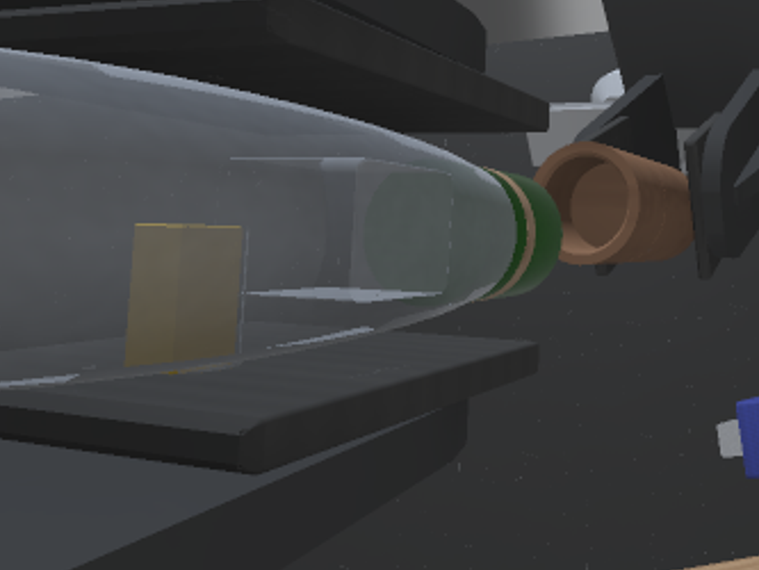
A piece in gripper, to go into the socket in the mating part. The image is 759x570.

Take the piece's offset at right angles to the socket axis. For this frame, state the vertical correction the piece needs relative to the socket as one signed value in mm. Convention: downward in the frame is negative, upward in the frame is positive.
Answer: +4 mm

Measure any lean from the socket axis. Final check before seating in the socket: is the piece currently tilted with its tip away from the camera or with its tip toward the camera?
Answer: It is tilted with its tip 2° away from the camera.

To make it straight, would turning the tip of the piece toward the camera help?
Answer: Yes

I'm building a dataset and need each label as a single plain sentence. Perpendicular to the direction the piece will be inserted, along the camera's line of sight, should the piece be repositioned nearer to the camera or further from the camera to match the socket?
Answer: It should be repositioned further from the camera.

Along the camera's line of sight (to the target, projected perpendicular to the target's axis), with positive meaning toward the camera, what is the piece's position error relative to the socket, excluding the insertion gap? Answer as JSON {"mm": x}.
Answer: {"mm": 6}

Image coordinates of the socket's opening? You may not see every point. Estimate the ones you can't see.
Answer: (582, 202)

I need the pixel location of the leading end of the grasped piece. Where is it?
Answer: (510, 234)

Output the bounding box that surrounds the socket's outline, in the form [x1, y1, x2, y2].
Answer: [540, 155, 626, 250]

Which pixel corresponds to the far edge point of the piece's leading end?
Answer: (460, 230)

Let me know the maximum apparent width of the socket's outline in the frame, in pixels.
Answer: 96 px

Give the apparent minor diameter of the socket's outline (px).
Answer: 85 px

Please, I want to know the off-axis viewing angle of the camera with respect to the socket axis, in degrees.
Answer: 29°

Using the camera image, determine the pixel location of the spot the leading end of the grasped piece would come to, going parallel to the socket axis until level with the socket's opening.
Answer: (626, 238)

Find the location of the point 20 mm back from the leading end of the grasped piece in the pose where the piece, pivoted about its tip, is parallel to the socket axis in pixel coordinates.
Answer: (293, 228)

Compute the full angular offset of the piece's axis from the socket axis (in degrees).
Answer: 2°
